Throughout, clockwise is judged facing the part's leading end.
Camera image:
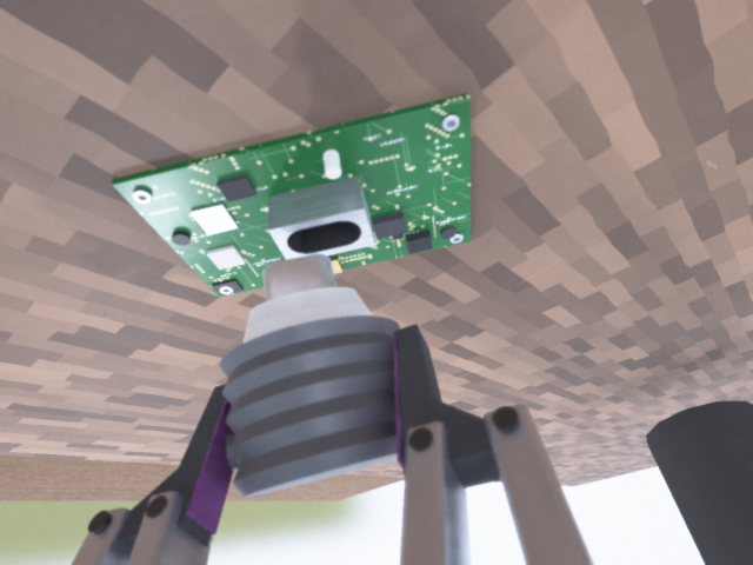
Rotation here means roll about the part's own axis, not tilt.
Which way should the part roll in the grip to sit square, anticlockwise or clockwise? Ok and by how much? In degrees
clockwise, 23 degrees
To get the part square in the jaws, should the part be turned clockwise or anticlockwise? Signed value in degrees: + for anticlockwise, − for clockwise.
-23
